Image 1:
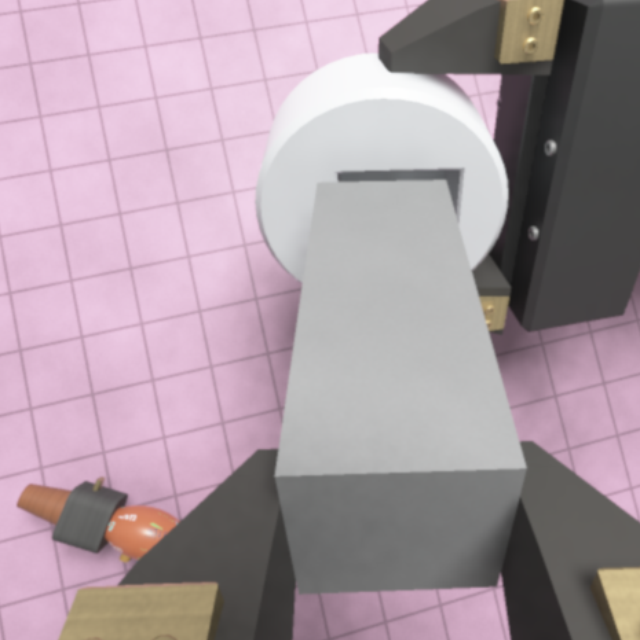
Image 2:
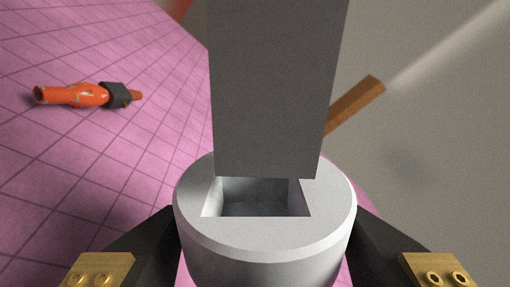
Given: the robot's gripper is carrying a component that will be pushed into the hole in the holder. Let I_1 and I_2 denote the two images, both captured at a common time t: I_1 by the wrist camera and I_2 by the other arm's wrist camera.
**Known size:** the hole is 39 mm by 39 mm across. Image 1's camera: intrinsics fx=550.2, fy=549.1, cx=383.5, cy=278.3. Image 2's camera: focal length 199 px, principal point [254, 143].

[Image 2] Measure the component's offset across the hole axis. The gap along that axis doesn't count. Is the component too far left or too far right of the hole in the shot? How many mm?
Right, 3 mm

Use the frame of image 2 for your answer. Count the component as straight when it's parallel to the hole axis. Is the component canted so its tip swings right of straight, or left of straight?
Left

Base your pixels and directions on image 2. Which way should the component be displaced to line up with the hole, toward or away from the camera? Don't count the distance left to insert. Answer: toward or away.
toward

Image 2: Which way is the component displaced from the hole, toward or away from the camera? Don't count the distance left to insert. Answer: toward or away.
away

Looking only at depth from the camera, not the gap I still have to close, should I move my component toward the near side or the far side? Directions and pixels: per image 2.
Toward the near side.
